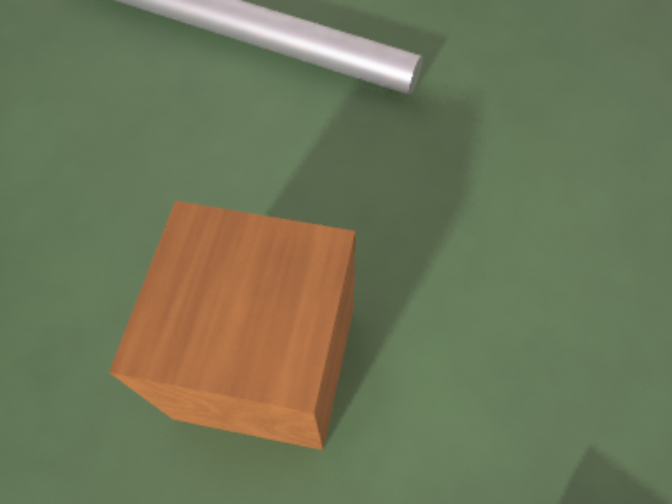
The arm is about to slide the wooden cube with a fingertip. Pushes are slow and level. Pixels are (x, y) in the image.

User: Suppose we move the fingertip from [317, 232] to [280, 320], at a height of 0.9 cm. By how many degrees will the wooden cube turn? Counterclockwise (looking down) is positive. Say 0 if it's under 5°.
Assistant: 0
